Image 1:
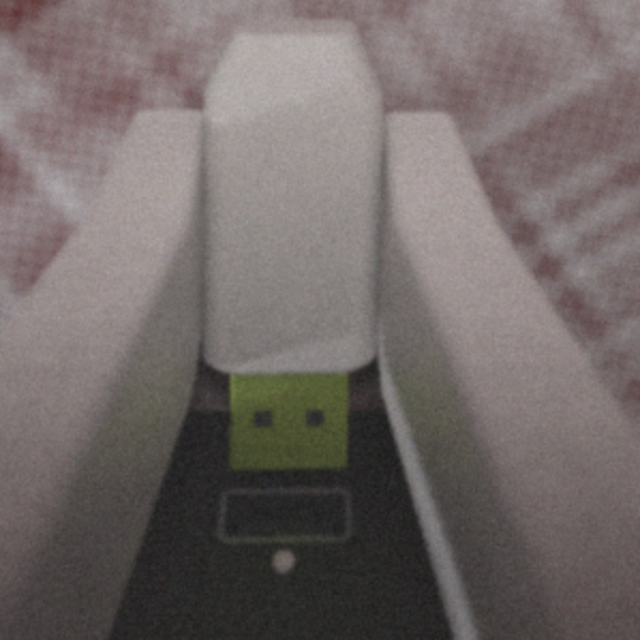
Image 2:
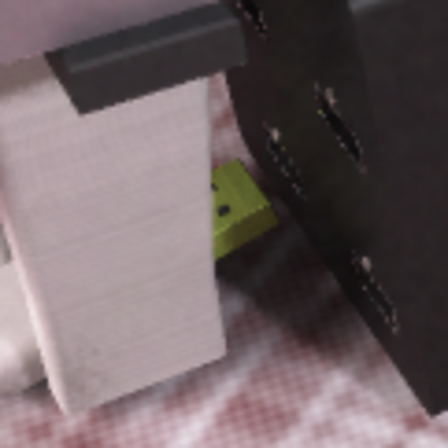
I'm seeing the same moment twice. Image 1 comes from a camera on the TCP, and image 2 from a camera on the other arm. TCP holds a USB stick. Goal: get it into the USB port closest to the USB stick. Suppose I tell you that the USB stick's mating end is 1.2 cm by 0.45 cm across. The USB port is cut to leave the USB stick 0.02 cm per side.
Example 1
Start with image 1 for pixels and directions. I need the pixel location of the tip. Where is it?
[288, 455]

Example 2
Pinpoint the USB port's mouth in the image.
[285, 514]

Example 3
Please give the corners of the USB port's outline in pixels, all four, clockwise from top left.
[227, 494], [345, 493], [346, 536], [222, 537]

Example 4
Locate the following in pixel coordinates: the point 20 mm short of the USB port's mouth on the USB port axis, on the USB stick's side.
[289, 354]

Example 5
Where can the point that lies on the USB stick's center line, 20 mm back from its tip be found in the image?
[291, 274]

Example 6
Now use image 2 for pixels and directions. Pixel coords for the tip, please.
[259, 189]

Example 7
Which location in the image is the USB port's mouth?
[284, 161]

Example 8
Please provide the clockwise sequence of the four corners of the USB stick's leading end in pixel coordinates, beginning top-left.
[237, 155], [270, 202], [281, 223], [249, 176]

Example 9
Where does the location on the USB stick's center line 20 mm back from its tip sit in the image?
[127, 263]

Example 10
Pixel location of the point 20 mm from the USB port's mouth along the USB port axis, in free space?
[145, 217]

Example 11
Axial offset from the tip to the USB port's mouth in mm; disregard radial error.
4.3 mm

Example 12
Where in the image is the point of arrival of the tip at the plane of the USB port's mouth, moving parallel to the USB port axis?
[288, 177]

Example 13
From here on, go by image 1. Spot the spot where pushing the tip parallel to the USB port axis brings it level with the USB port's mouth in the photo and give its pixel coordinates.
[288, 487]

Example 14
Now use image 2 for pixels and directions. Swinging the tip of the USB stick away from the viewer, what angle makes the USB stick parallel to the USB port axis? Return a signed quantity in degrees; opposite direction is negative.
6

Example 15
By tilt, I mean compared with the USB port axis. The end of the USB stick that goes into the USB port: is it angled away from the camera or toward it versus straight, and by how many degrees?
Toward the camera, 6°

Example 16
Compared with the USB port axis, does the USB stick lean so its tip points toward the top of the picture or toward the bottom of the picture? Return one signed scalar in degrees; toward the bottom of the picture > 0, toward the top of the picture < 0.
-8

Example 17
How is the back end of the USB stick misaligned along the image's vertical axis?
Tilted down

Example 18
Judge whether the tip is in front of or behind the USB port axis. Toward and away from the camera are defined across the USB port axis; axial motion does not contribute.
behind

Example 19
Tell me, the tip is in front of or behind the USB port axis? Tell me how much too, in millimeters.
2.3 mm behind

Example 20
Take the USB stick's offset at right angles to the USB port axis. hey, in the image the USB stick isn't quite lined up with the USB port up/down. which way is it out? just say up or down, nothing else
down

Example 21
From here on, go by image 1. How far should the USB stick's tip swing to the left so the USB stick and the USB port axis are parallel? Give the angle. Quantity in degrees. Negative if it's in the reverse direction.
0

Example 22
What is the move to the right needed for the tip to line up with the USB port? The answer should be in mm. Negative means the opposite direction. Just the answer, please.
-0.2
